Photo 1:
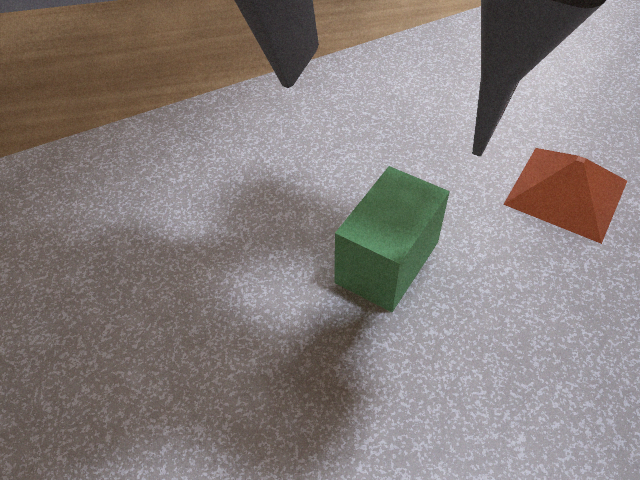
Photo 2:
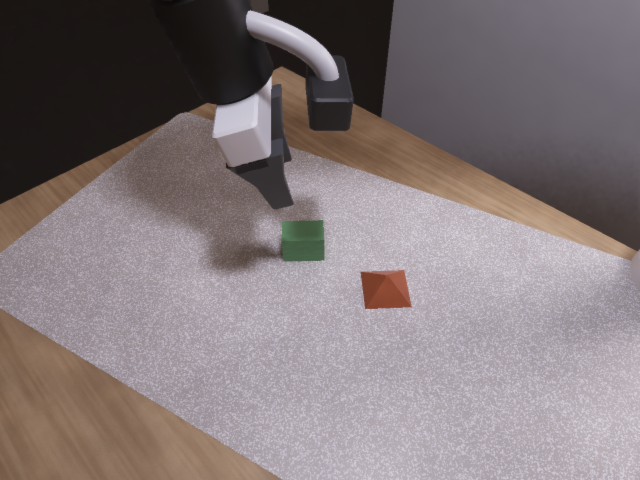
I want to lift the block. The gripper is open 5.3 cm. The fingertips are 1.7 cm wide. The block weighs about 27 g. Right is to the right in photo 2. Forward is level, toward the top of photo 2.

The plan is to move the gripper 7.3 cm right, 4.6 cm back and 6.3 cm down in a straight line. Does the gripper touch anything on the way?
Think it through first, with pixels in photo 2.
Path of the gripper's tip: (283, 183) to (368, 272)
Height above the table: 9.0 cm to 2.7 cm
Nothing is in the way.
Answer: No.
